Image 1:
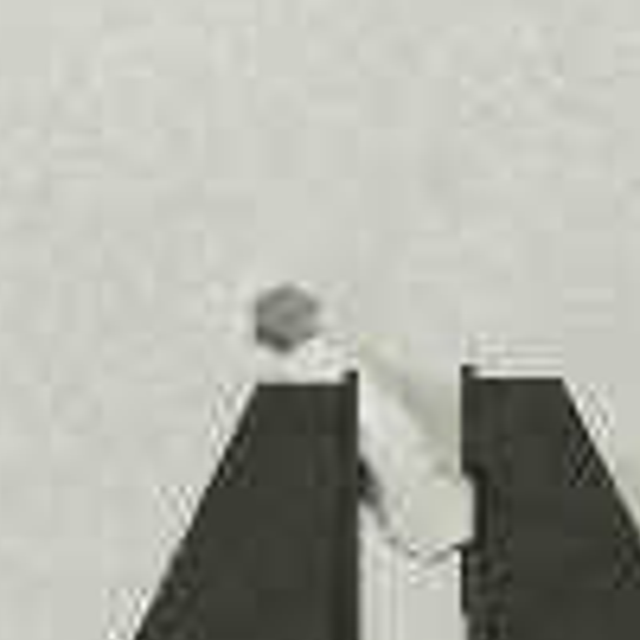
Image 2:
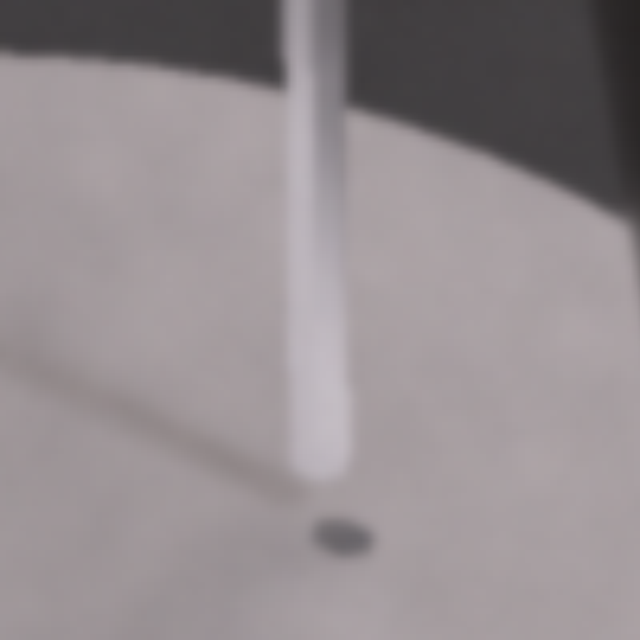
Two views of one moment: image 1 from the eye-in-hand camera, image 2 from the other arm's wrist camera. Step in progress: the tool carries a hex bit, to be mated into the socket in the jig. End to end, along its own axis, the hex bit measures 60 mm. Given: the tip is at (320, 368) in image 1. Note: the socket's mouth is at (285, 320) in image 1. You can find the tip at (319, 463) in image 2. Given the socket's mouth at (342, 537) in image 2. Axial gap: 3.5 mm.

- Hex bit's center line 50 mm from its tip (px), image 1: (406, 481)
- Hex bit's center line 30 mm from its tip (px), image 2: (315, 57)
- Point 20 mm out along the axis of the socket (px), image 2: (376, 250)
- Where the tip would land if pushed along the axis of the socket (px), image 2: (313, 512)
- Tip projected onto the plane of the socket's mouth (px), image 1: (322, 355)
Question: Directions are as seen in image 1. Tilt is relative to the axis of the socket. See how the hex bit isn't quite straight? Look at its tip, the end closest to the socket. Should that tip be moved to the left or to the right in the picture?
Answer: Right
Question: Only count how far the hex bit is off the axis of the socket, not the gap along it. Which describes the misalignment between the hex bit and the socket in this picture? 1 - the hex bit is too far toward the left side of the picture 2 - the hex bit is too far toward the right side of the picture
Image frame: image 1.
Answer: 2
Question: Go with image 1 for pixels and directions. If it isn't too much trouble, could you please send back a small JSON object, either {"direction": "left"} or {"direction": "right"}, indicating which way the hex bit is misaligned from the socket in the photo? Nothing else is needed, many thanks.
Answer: {"direction": "right"}
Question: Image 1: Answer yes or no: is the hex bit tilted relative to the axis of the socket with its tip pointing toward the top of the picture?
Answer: No
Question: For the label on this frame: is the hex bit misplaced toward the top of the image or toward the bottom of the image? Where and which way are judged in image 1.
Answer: Bottom
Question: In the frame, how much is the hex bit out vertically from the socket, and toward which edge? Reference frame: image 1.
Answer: 2 mm, toward the bottom edge
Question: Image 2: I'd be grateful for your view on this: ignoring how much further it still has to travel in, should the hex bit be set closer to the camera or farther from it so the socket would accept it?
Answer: closer
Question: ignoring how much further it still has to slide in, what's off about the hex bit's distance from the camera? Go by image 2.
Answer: it's too far
